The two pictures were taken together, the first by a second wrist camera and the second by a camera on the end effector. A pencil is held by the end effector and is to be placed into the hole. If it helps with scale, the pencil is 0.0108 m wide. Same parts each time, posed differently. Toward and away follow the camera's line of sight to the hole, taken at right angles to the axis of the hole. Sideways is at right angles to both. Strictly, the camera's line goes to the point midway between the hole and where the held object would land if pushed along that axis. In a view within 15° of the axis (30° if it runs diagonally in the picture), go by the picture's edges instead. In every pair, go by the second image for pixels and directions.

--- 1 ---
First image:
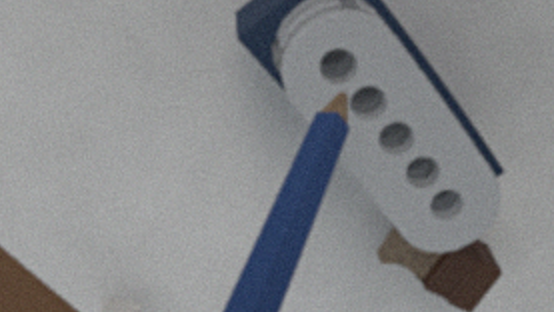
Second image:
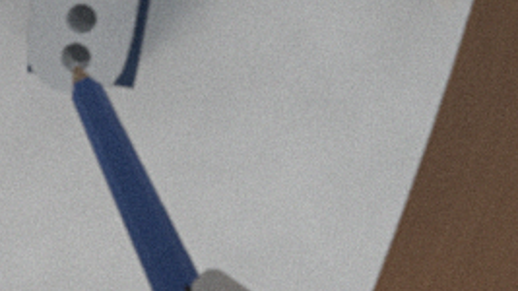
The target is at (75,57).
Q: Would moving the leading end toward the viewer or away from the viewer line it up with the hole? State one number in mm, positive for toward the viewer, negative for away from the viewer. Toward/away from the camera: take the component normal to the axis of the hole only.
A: -2.0

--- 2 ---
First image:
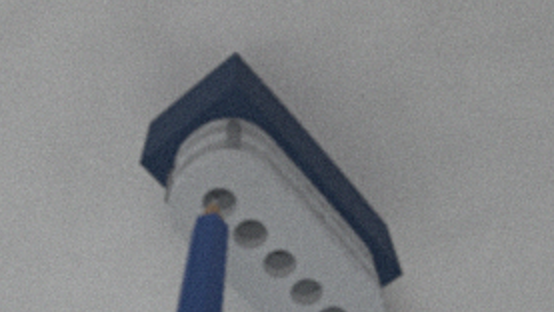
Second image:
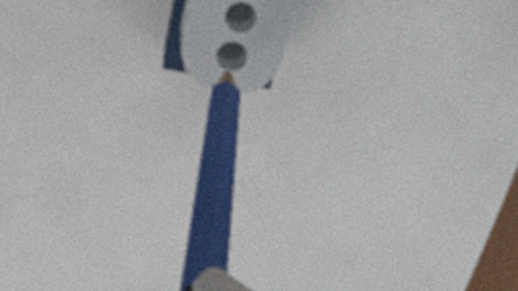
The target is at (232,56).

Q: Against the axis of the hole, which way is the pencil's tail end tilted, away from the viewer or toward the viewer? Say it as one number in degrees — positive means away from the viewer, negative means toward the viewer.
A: +4.6

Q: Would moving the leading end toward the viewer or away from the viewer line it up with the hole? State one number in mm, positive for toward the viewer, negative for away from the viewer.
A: +2.8

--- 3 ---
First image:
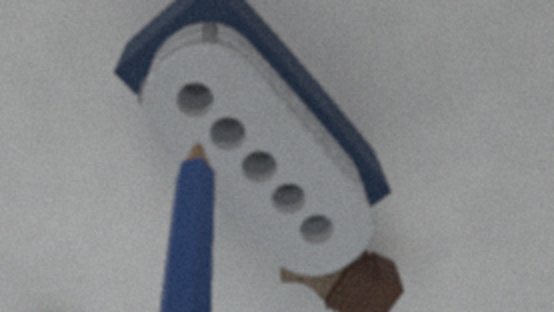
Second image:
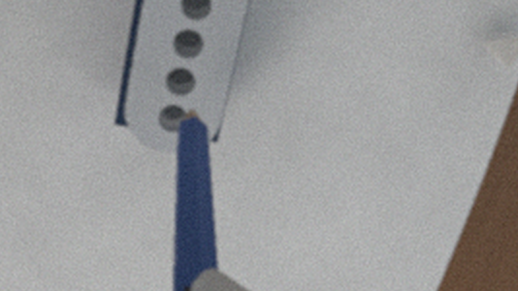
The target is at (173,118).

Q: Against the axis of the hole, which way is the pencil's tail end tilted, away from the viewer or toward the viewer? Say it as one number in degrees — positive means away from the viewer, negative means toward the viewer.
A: 0.0

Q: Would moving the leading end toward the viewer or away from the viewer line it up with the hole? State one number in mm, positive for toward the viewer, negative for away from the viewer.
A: -7.1

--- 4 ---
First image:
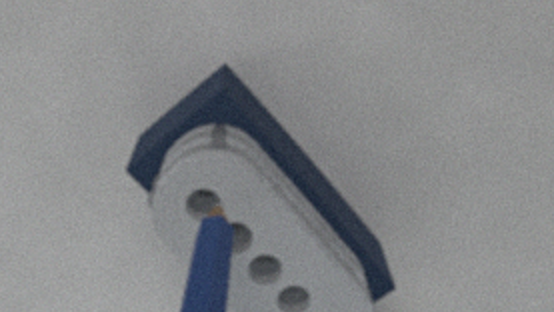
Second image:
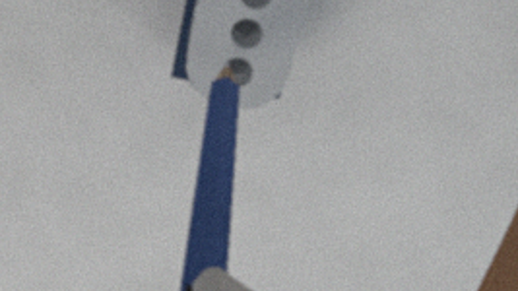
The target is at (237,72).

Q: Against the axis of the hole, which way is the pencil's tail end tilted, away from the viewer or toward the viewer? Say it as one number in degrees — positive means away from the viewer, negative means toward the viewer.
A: +3.5

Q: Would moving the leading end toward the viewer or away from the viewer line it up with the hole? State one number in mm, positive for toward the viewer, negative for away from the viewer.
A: -3.6
